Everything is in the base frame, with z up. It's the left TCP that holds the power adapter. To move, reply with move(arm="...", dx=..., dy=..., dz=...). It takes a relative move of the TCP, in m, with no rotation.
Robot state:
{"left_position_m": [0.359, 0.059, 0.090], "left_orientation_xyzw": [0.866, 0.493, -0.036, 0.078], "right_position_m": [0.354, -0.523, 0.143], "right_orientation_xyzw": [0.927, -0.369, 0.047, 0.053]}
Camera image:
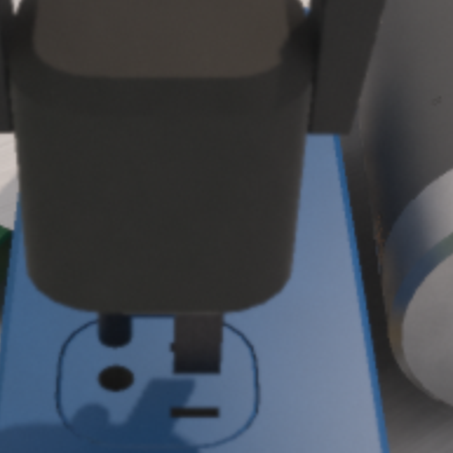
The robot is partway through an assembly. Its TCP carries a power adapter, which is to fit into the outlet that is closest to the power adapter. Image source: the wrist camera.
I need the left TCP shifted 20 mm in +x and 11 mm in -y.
move(arm="left", dx=0.020, dy=-0.011, dz=0.000)
